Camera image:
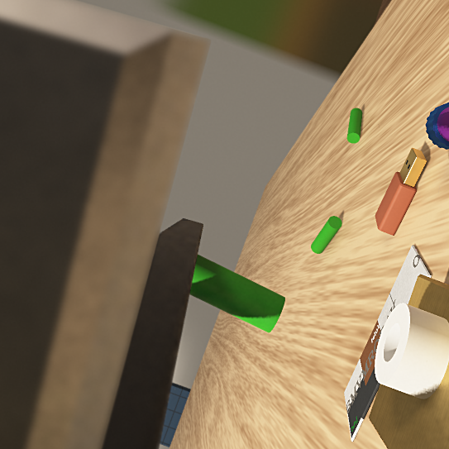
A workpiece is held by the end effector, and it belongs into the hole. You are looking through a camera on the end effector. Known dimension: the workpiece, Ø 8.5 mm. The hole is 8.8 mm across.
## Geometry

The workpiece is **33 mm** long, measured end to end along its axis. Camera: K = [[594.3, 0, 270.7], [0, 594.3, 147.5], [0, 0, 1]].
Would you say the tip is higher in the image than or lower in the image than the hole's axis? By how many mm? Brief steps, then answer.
Tip at (276, 314), hole at (391, 342)
Gap along the axis ≈ 27.1 mm
Pushed straight in, it lands at (389, 357)
Its miss has a component of 14.3 px toward the bottom of the picture
Scale that way ≈ 4.6 px/mm
Offset = 14.3 / 4.6 = 3.1 mm
So: Lower, 3.1 mm
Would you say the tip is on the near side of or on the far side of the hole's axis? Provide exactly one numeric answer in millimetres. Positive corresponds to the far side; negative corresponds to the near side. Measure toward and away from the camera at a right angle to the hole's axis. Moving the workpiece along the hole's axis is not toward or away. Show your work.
Tip at (276, 314), hole at (391, 342)
Gap along the axis ≈ 27.1 mm
Pushed straight in, it lands at (389, 357)
Its miss has a component of 2.5 px to the near side
Scale that way ≈ 1.51 px/mm
Offset = 2.5 / 1.51 = 1.7 mm
So: -1.7
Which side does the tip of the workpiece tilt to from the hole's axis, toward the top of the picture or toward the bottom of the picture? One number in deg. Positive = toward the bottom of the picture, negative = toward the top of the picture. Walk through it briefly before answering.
Tip at (276, 314)
10 mm back along its center line: (236, 294)
If it were straight, that would be at (234, 298)
The difference has a component of 4.4 px toward the top of the picture
At about 4.69 px/mm, that's 4.4 / 4.69 = 0.9 mm
Its tail end leans asin(0.9 / 10) = 5° that way, so its tip points toward the bottom of the picture
So: +5
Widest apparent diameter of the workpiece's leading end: 39 px
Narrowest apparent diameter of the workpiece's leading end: 7 px
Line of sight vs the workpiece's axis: 80°
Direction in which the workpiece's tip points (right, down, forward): [0.89, 0.45, 0.05]
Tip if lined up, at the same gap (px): (280, 300)
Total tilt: 6°
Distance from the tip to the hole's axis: 3.5 mm
